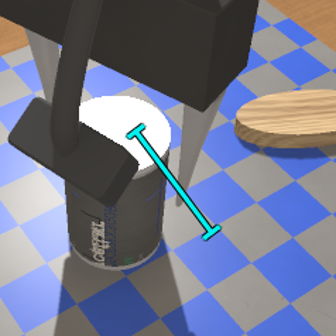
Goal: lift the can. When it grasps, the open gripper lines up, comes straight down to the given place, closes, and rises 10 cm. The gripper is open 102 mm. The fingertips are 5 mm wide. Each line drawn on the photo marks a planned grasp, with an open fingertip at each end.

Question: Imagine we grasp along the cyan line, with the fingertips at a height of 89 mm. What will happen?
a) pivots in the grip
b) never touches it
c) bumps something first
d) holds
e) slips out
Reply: c
